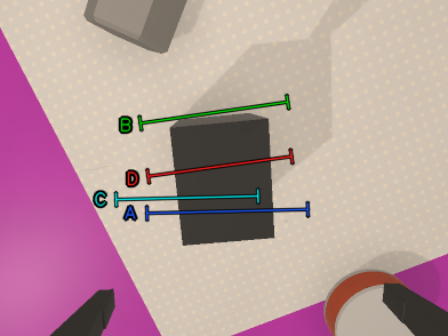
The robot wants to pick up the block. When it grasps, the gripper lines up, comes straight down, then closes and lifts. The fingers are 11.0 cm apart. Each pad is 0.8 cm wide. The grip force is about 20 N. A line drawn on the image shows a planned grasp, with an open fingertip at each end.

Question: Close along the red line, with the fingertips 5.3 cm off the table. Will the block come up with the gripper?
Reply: Yes.
